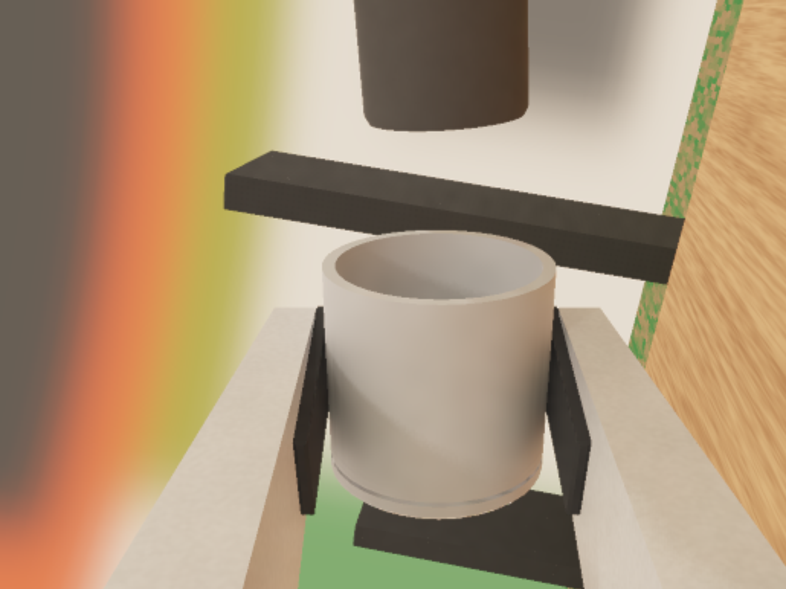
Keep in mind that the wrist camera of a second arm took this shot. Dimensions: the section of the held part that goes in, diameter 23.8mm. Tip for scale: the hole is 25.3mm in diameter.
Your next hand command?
Swing the held part's tail end 4° right, pivoting on its tip. Move the held part 0.8 mm left and 28.0 mm to the near side. Then push it straight in.
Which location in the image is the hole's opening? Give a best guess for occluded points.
(438, 262)
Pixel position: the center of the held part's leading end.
(446, 117)
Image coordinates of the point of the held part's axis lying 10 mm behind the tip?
(442, 44)
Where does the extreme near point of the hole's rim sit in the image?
(437, 299)
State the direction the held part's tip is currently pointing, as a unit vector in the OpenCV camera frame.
[0.07, 0.91, 0.42]
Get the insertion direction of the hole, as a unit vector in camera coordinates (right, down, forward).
[0.00, 0.90, 0.43]
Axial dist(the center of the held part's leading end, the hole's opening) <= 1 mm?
No
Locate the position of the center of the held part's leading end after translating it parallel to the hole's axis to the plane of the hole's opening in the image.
(445, 204)
